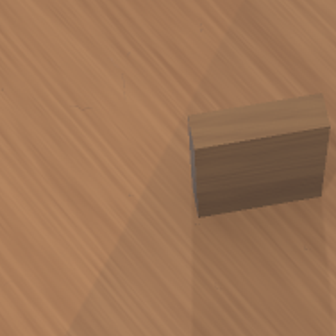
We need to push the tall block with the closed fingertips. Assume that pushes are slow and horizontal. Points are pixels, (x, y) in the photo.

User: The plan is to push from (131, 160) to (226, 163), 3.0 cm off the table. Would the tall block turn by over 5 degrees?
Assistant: No.
